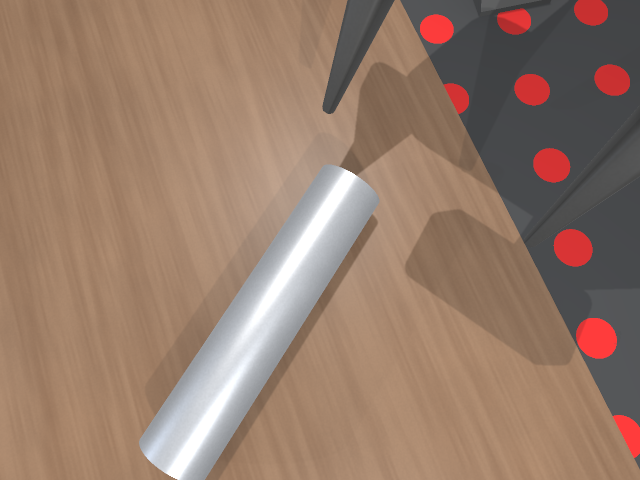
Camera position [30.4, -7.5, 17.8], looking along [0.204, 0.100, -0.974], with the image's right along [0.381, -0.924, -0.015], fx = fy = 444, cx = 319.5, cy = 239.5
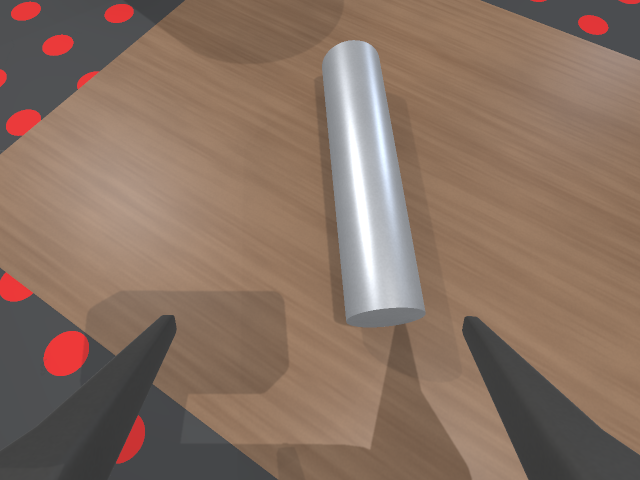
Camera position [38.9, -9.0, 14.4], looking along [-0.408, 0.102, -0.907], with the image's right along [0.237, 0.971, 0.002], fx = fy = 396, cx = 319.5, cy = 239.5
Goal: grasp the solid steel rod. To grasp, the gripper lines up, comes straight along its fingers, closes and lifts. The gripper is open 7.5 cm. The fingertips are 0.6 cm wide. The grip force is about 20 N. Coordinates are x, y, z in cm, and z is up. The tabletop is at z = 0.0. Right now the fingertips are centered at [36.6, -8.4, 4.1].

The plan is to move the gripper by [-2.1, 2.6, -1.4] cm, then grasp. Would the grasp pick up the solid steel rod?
No.
